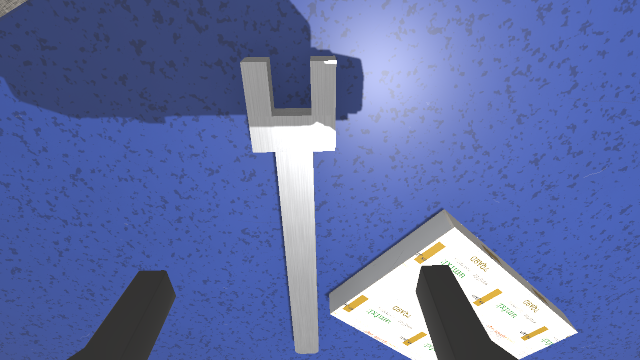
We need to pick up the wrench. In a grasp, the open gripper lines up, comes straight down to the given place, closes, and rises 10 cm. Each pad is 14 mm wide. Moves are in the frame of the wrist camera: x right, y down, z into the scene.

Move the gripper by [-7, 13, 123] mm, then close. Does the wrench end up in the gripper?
No.

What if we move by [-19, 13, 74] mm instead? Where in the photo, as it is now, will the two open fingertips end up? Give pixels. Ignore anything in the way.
[198, 265] and [346, 262]

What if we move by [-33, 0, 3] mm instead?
[84, 281] and [325, 277]

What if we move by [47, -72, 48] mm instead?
[307, 112] and [479, 109]

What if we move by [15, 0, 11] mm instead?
[222, 274] and [447, 270]

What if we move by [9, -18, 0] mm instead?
[195, 233] and [442, 228]

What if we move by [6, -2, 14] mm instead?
[202, 267] and [422, 263]

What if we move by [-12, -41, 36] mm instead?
[182, 171] and [369, 168]

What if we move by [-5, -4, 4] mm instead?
[162, 268] and [399, 264]
